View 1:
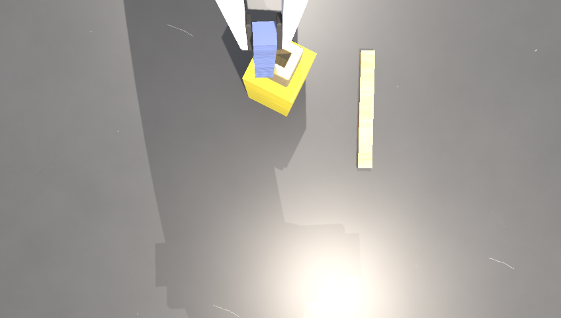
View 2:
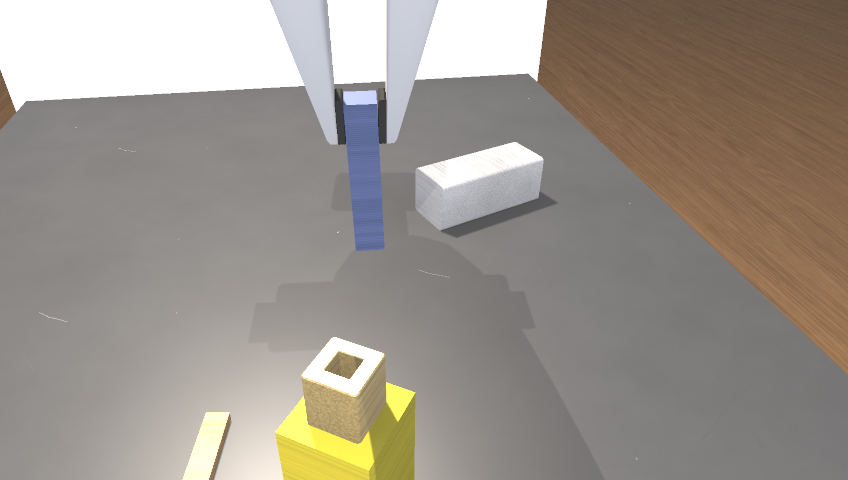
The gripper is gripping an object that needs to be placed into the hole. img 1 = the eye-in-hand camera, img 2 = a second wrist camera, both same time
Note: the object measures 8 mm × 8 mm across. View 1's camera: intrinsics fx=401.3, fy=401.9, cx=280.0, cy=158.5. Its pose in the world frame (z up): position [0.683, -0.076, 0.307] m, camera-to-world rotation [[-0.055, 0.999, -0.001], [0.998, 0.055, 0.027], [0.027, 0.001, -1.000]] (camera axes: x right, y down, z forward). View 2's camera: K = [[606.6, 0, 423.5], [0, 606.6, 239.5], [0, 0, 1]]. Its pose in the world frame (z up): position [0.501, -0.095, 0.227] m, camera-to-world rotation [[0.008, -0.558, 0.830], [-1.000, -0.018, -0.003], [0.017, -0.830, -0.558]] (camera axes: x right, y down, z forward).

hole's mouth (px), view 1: [280, 56]
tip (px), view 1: [263, 68]
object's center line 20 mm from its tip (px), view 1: [264, 54]
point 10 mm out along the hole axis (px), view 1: [281, 51]
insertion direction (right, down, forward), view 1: [-0.03, 0.00, 1.00]
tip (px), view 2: [369, 241]
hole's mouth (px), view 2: [344, 364]
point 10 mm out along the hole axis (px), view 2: [342, 339]
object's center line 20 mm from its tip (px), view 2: [365, 181]
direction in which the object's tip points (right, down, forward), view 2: [0.00, 0.80, 0.60]
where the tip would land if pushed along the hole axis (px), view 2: [373, 331]
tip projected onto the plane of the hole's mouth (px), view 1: [264, 83]
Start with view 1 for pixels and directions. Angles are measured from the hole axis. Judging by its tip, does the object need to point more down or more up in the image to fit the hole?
up
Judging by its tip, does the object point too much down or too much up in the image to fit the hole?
down
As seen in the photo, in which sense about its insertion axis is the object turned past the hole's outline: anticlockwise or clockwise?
anticlockwise
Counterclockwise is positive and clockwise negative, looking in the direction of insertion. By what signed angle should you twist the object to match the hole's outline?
-29°
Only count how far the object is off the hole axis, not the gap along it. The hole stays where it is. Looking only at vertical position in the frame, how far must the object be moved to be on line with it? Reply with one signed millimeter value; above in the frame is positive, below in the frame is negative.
+14.1 mm
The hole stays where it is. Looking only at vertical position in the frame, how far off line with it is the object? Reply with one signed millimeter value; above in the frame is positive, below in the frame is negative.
-14.1 mm
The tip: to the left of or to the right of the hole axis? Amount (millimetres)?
8.4 mm left
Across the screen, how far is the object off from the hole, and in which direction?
8.4 mm to the left
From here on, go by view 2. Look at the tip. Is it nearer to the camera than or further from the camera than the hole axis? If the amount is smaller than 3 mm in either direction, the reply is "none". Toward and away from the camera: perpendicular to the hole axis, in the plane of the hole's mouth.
further
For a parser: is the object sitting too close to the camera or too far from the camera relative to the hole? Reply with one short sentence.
It is too far from the camera.
